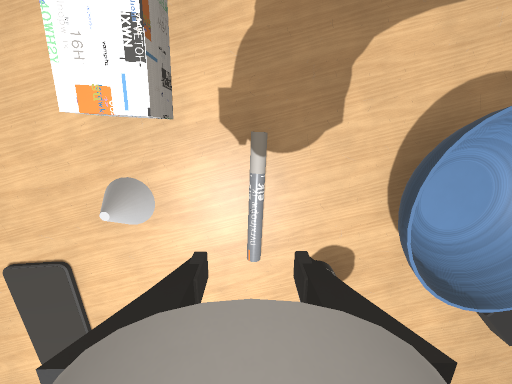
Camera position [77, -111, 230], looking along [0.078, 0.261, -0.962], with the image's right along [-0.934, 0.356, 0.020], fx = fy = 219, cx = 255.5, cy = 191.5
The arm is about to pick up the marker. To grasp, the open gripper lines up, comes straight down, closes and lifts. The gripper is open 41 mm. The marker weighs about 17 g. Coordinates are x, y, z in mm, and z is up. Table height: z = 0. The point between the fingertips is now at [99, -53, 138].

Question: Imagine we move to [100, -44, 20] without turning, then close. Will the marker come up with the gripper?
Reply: No

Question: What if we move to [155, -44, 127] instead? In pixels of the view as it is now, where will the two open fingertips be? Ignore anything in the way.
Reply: [128, 298] and [201, 297]

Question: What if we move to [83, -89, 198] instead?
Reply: [141, 266] and [382, 264]

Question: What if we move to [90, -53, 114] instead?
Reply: [230, 235] and [301, 234]

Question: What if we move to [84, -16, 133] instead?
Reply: [264, 305] and [340, 304]

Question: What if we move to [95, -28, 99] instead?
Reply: [239, 259] and [300, 259]

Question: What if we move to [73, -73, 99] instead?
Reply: [246, 186] and [312, 186]

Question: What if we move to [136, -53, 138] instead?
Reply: [138, 288] and [222, 288]
